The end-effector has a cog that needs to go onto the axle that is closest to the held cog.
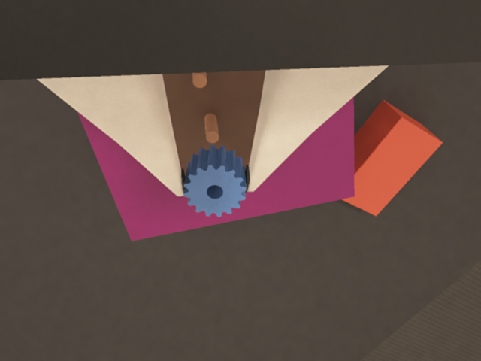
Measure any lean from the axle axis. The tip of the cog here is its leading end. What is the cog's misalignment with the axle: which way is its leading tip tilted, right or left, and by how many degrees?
Right, 5 degrees

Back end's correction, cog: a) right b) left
a
